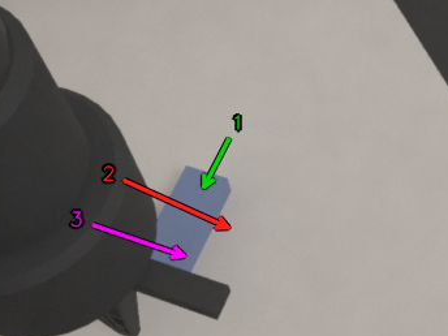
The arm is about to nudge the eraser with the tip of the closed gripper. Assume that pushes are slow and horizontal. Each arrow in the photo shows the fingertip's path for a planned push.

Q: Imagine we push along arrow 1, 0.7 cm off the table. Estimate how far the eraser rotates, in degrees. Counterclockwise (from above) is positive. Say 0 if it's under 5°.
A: 0

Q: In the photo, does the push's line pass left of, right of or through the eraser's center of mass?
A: Through it

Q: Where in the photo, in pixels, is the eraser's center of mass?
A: [184, 225]

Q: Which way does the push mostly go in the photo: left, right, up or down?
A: down

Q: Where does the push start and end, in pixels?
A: From [228, 139] to [203, 186]
